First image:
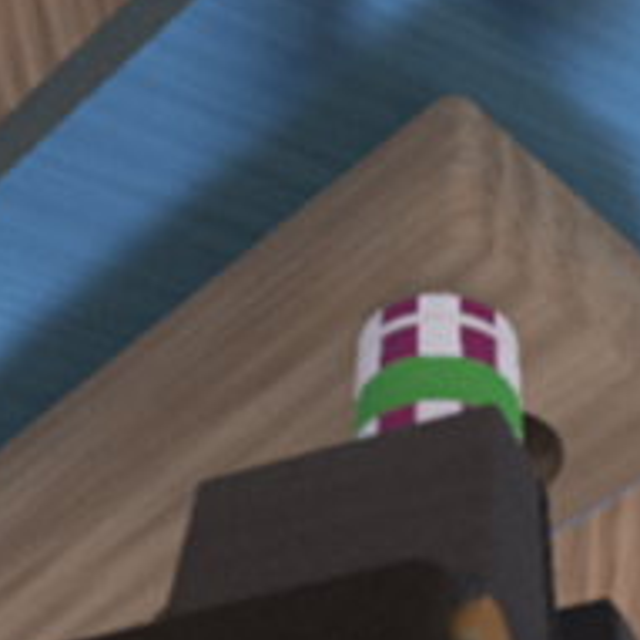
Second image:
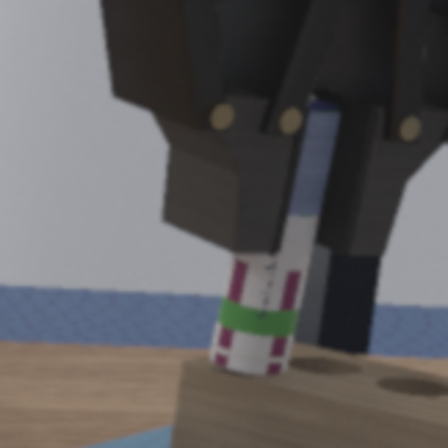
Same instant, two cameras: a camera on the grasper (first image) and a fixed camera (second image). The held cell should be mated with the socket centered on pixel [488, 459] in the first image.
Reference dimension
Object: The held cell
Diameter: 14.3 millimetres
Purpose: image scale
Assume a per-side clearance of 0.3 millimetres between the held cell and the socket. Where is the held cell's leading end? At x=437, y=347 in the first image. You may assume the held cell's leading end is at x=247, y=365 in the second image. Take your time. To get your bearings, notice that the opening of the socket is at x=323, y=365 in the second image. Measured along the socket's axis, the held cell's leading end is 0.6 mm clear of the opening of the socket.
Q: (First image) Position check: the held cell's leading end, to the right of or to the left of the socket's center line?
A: Left
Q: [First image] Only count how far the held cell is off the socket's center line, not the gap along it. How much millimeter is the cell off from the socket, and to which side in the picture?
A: 4 mm to the left
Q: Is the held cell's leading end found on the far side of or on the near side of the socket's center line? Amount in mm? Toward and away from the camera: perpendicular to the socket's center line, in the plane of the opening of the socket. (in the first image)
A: Near side, 16 mm
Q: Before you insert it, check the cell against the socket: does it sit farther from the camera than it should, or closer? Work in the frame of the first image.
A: Closer
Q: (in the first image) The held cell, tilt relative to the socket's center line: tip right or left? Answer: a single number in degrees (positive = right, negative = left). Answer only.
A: 2.7
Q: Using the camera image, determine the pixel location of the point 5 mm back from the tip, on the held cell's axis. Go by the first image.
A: x=437, y=389
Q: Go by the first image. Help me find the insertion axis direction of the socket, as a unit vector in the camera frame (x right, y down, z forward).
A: [-0.04, -0.63, 0.78]
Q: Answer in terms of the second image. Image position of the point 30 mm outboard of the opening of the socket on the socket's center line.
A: x=345, y=209
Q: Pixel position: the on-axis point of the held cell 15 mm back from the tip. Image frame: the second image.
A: x=264, y=286
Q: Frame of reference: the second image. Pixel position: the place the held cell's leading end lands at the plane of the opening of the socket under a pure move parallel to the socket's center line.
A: x=247, y=368
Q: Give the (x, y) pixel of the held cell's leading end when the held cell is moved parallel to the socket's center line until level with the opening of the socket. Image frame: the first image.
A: x=437, y=342
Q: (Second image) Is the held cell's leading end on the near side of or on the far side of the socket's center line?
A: Near side
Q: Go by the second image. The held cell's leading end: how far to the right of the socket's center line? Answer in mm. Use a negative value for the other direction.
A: -14
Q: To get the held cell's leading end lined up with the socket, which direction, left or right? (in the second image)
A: Right
